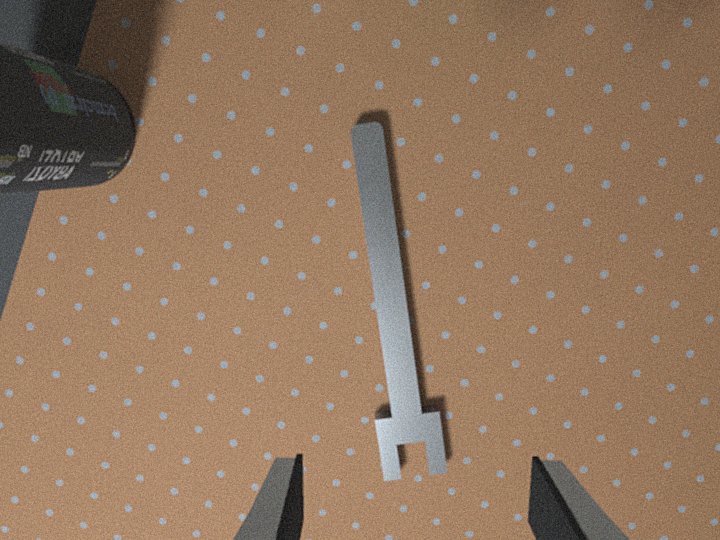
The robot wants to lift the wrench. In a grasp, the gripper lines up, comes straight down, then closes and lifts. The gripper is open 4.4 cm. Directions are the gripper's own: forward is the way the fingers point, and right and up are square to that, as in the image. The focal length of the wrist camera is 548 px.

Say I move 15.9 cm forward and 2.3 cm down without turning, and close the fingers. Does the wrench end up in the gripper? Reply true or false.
true

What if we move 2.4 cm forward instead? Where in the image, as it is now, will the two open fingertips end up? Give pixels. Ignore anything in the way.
[315, 427] and [499, 428]

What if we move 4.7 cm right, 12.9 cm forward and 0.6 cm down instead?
[447, 325] and [550, 326]

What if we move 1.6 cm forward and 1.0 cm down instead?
[312, 484] and [506, 486]
